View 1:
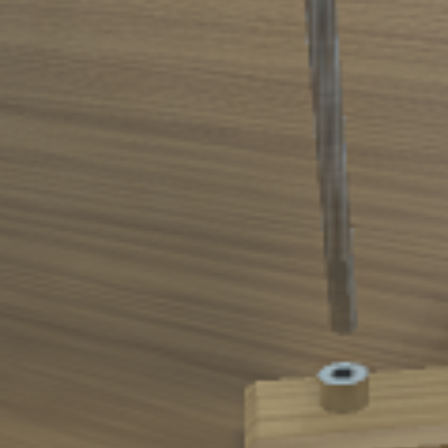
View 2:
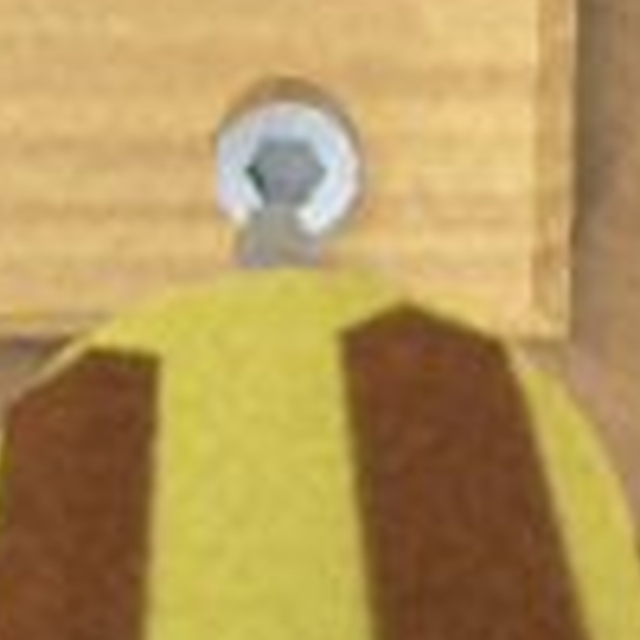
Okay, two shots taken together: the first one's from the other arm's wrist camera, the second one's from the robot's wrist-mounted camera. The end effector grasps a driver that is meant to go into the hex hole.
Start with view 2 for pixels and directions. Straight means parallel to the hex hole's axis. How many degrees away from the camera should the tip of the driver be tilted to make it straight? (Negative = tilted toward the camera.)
-5°
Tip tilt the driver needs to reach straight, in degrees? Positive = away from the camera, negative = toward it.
-5°
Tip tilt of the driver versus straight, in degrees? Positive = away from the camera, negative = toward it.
+5°
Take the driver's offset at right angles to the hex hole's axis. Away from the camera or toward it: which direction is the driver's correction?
Toward the camera.
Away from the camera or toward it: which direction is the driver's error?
Away from the camera.
